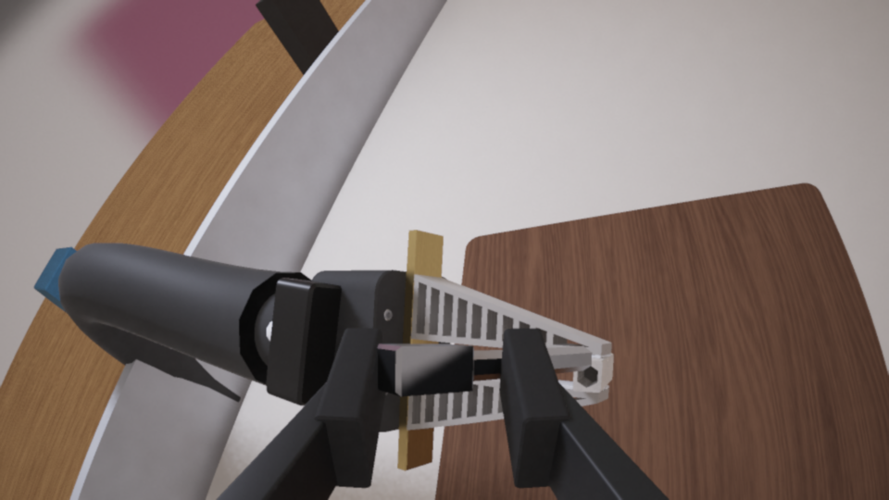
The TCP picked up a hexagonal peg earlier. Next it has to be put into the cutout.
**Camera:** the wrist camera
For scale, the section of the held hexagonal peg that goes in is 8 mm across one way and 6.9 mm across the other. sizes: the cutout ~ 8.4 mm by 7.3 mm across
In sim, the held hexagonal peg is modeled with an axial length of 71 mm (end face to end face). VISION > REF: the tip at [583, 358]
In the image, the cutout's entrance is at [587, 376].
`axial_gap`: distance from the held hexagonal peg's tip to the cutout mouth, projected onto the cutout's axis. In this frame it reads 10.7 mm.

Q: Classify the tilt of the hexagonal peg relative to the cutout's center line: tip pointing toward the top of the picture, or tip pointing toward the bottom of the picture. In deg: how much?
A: 1° down
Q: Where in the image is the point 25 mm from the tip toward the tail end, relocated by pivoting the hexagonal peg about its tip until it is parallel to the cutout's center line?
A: [566, 366]
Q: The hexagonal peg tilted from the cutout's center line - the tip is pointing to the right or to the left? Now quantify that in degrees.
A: 28° right
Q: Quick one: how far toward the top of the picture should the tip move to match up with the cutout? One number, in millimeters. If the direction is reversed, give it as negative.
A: -7
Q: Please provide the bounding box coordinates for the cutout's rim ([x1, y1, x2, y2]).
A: [576, 364, 598, 387]
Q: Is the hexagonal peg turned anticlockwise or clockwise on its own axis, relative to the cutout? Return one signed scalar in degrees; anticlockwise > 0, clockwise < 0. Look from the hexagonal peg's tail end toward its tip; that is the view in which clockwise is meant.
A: 3
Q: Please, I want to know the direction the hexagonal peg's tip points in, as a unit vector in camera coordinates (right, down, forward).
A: [0.82, 0.10, 0.56]
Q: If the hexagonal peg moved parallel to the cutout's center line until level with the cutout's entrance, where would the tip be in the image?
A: [589, 355]
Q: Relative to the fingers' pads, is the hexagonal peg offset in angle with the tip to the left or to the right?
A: right
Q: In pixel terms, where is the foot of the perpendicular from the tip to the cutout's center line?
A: [581, 380]
